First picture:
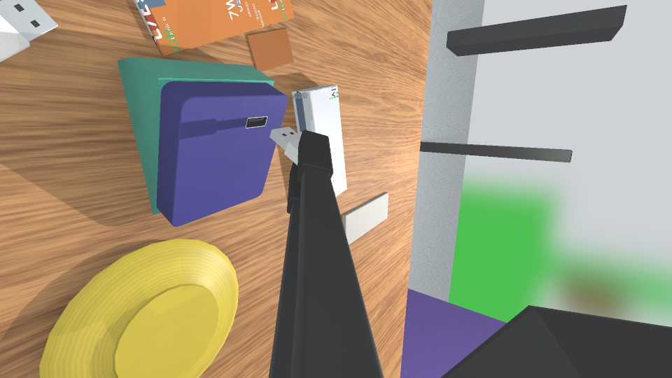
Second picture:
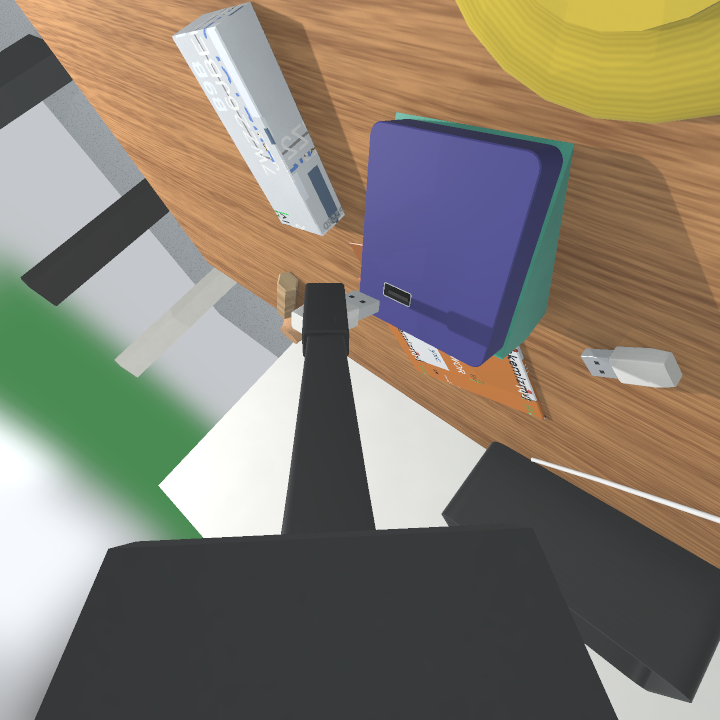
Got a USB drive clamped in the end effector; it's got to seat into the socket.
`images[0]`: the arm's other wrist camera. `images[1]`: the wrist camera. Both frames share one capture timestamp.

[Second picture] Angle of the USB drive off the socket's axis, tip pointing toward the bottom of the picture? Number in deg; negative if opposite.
+2
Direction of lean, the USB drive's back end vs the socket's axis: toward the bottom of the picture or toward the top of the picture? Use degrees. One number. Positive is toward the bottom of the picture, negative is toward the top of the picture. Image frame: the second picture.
-2
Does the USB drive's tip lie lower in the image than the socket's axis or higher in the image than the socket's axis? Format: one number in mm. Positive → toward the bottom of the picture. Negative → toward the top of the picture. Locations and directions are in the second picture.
-2.7
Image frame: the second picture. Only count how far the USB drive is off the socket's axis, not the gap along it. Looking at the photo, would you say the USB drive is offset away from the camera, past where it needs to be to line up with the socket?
Yes
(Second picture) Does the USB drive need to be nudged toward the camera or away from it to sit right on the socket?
Toward it
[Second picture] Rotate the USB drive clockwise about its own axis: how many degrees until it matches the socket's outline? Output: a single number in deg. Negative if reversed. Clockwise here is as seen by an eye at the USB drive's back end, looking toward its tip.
+2
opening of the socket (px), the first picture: (256, 122)
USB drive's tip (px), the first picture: (279, 131)
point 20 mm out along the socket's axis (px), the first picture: (283, 142)
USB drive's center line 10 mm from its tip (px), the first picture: (292, 142)
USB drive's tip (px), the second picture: (367, 300)
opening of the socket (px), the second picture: (396, 294)
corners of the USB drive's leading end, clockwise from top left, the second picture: (355, 289), (380, 300), (378, 311), (354, 300)
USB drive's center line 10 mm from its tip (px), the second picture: (348, 308)
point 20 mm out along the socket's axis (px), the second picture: (360, 312)
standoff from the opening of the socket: 11.5 mm
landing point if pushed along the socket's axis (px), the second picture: (387, 291)
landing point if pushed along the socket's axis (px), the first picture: (264, 120)
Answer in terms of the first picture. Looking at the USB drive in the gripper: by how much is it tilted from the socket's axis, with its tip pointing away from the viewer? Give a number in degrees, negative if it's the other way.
-1
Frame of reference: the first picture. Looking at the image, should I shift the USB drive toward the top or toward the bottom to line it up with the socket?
Shift it toward the bottom of the image.
